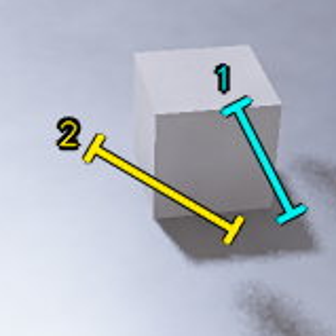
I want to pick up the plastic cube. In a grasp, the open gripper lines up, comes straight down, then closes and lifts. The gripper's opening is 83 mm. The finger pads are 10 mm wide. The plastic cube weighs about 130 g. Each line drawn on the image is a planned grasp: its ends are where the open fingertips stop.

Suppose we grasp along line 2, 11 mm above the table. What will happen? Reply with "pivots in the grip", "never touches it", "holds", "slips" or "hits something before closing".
slips
